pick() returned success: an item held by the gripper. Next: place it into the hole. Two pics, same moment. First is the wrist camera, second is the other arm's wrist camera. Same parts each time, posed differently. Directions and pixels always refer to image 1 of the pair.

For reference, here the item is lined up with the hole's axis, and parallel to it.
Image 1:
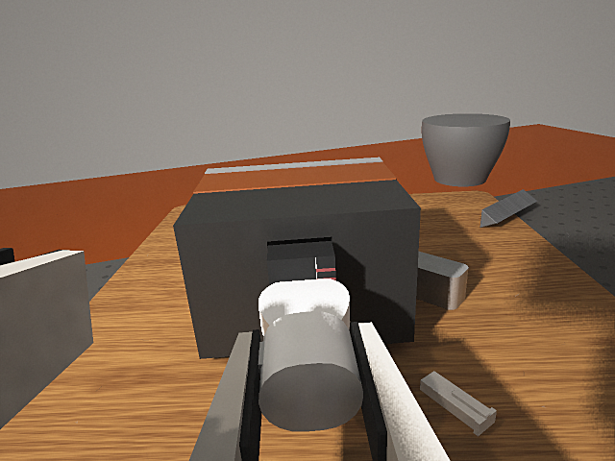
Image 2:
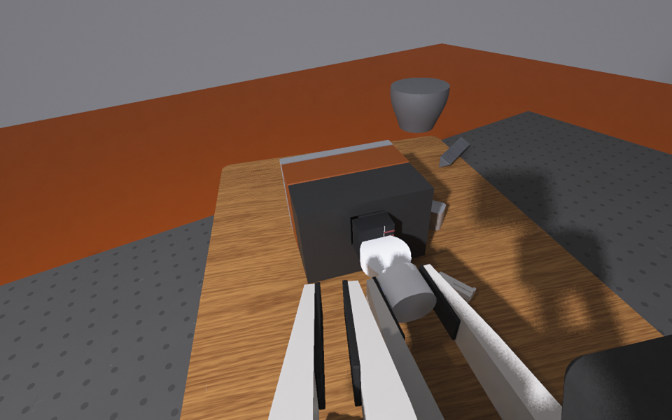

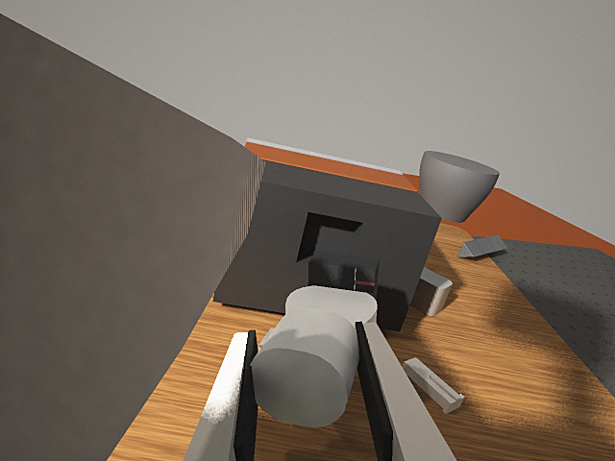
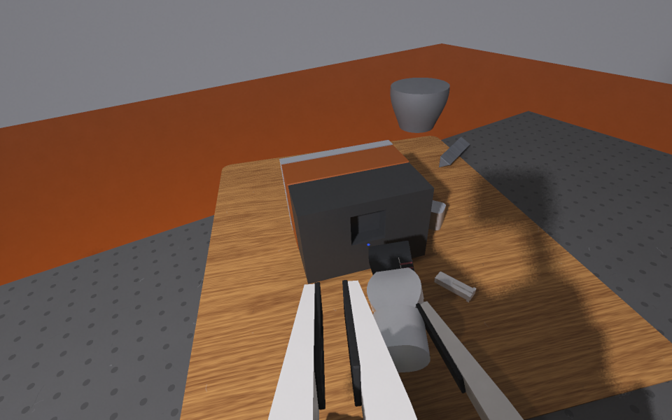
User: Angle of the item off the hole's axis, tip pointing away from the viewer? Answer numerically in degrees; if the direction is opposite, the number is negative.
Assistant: 11
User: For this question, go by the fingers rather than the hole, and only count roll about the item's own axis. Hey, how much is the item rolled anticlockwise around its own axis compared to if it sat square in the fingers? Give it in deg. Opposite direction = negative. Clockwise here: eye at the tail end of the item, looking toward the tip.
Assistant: -5
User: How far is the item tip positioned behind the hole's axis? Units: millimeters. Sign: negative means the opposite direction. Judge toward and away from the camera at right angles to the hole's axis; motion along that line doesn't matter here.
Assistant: 5.7
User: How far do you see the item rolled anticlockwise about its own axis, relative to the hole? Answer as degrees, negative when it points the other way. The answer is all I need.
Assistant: 12
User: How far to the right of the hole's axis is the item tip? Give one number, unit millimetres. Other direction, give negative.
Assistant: 3.6
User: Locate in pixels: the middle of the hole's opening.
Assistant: (329, 242)

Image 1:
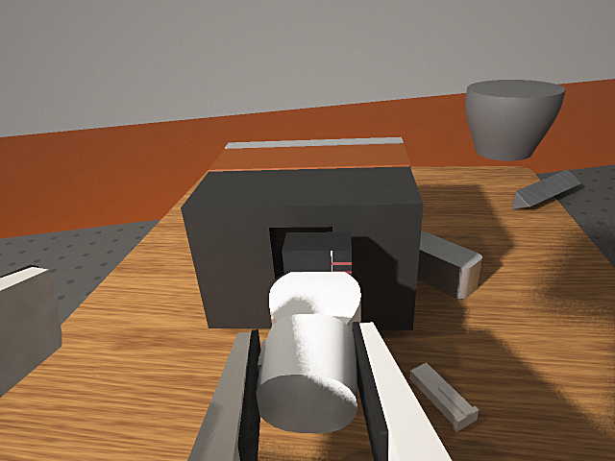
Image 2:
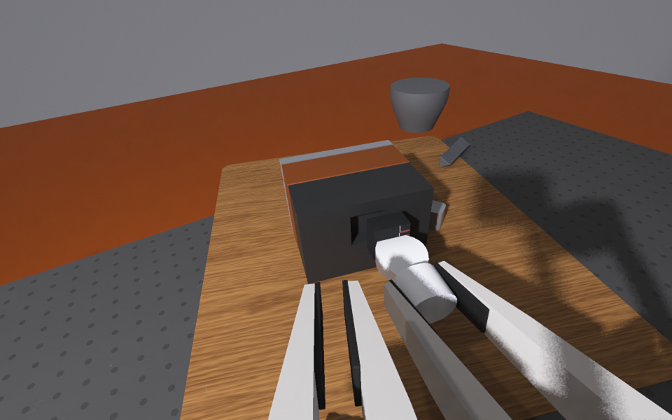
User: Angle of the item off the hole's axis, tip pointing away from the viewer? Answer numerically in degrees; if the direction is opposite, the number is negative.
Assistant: 0
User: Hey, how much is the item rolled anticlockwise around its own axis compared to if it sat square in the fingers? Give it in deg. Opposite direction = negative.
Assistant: 0
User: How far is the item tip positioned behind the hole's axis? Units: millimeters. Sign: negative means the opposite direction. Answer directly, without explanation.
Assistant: -4.4
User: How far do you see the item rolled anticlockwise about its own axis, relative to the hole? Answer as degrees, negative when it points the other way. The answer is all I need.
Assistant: 0
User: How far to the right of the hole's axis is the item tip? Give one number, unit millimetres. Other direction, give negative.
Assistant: 7.8
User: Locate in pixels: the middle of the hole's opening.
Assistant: (302, 254)

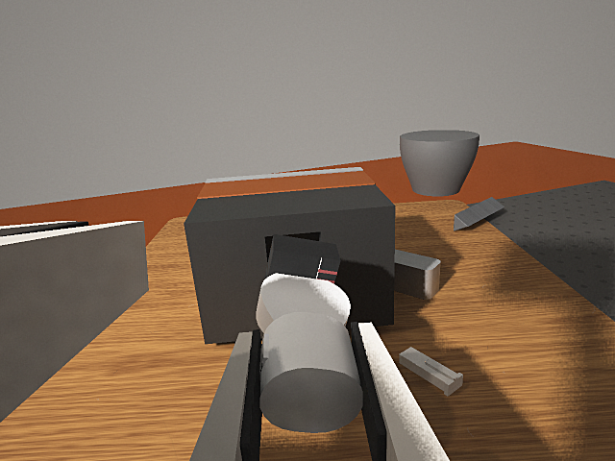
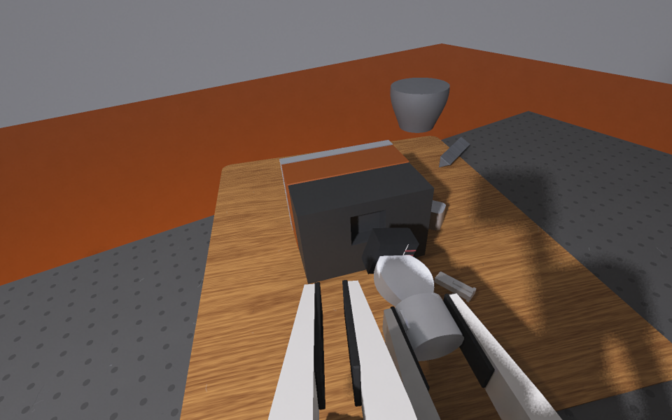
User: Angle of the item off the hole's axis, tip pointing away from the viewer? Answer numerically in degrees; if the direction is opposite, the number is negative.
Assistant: -5
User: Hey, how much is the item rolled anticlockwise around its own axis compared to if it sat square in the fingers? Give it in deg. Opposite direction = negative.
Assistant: -15
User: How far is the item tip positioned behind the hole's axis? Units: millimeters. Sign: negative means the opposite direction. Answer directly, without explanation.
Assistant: -10.5
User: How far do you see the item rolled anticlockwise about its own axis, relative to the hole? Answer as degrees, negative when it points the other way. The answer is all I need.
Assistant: -15
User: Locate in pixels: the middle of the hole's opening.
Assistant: (294, 259)

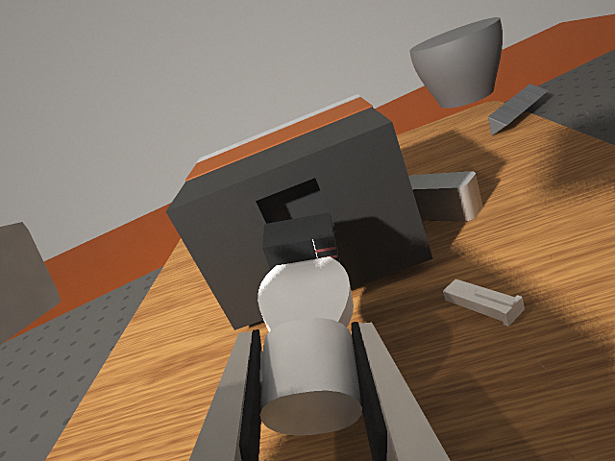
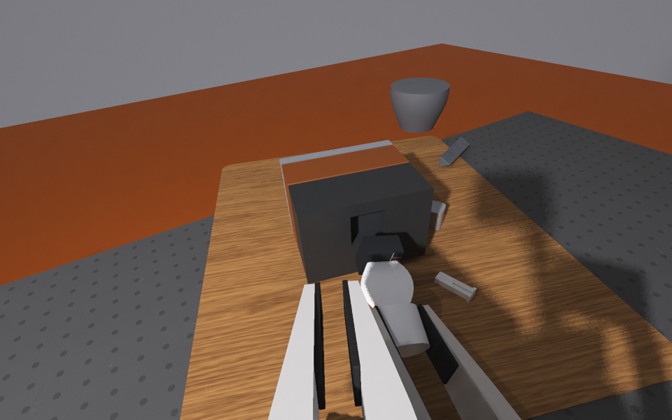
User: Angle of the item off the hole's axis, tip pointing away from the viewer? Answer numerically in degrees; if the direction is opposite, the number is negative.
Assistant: -15
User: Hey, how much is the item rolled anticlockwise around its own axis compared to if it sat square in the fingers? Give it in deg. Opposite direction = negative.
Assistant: 9
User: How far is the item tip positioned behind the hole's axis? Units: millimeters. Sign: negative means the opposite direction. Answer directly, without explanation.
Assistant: 5.0
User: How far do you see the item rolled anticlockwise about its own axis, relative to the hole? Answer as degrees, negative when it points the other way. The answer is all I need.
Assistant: -9
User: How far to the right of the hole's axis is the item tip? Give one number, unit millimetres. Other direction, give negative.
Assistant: 1.6
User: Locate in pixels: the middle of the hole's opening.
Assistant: (297, 217)

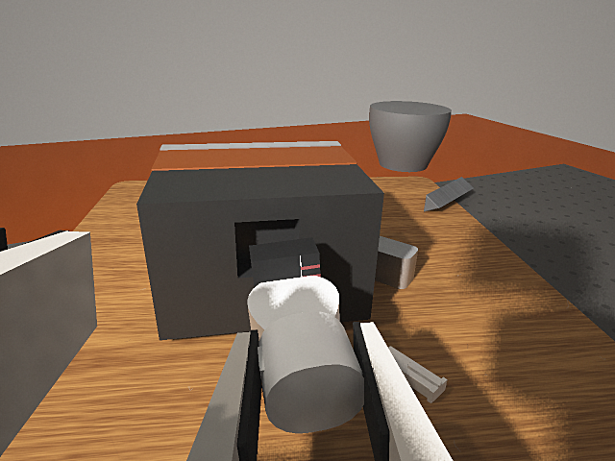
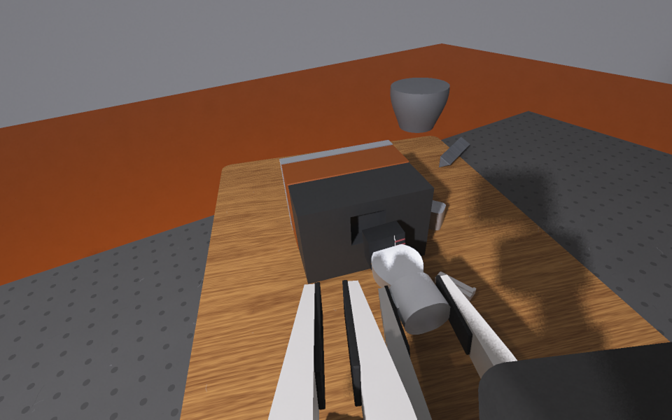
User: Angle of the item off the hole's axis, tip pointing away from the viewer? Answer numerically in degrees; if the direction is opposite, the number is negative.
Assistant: 1
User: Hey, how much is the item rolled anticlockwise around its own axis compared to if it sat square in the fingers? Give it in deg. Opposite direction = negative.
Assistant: 0
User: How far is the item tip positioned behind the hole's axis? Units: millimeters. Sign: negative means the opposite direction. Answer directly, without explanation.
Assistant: 5.5
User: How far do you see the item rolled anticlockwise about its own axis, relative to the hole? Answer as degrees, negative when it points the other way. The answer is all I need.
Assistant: 4
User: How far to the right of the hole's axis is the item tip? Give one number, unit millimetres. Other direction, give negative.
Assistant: 4.6
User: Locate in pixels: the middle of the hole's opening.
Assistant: (267, 249)
